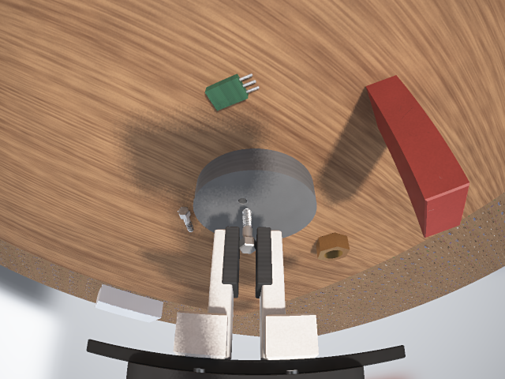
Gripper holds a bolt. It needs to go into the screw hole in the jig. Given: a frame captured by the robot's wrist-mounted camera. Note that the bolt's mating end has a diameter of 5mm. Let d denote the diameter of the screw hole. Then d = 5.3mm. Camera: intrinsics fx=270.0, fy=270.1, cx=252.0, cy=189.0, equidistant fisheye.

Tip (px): (246, 211)
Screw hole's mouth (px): (242, 201)
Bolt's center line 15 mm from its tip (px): (247, 232)
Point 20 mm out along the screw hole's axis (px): (241, 231)
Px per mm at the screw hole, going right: 1.7
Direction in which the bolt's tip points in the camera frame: [-0.04, -0.66, 0.75]
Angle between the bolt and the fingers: 9.7°
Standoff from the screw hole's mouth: 9 mm
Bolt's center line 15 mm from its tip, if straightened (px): (246, 235)
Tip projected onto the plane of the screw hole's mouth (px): (247, 199)
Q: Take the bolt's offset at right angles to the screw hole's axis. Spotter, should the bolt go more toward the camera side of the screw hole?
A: No
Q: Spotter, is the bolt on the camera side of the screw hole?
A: Yes
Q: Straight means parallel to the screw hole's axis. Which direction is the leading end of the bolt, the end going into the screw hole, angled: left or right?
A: left
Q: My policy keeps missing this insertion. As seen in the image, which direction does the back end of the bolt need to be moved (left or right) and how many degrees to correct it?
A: Left, 2.4 degrees
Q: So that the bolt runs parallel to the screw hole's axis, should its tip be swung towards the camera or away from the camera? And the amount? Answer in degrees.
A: 9.4° towards
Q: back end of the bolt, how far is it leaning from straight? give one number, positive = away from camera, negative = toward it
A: -9.4°
